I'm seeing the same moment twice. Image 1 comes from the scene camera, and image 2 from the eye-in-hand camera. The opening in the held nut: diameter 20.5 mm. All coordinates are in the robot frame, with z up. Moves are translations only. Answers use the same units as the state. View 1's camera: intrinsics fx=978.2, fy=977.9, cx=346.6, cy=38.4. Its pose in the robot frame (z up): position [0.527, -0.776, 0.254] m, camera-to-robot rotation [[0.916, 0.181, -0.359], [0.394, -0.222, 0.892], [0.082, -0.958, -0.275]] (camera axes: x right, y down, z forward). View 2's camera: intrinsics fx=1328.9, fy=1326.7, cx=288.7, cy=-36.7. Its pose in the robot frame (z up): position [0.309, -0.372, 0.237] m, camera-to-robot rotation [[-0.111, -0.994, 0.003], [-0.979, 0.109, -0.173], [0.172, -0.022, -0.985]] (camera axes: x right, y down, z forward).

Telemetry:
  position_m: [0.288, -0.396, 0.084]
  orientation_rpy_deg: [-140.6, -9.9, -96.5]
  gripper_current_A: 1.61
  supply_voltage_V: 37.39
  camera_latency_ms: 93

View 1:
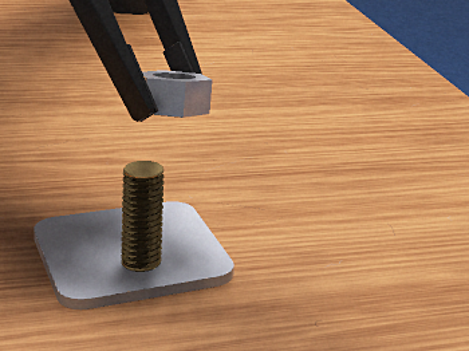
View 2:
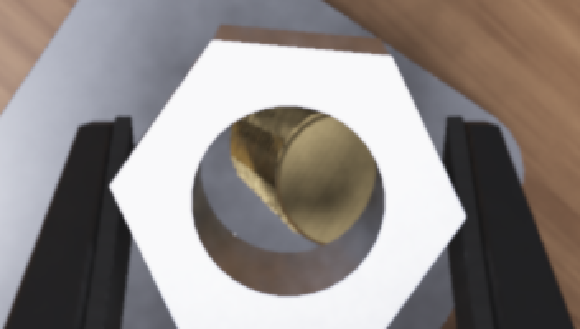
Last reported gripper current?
1.61 A
